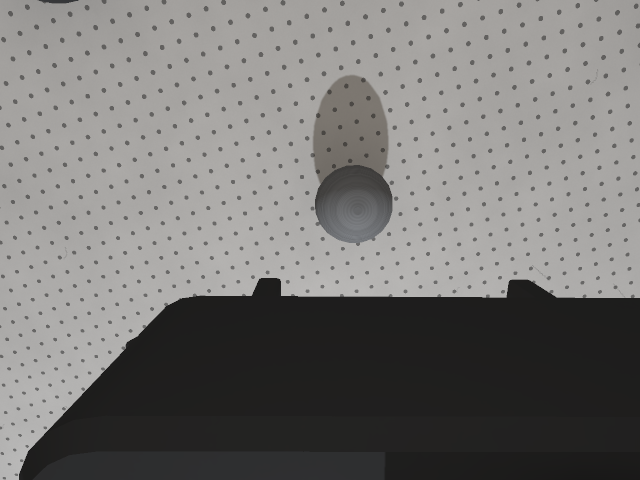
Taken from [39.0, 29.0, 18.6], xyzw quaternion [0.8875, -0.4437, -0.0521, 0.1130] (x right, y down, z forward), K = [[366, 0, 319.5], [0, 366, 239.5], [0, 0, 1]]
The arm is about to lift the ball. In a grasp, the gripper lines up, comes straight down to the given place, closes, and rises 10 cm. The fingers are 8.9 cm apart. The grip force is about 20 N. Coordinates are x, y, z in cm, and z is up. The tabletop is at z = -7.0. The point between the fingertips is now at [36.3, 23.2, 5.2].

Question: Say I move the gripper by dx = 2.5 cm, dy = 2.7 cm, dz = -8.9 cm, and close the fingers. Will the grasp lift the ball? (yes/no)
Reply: no

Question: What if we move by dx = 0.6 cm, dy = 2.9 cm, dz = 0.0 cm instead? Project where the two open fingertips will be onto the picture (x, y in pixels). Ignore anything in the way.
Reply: [228, 237] and [462, 239]

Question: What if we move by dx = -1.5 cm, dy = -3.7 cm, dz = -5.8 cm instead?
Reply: [328, 309] and [483, 310]
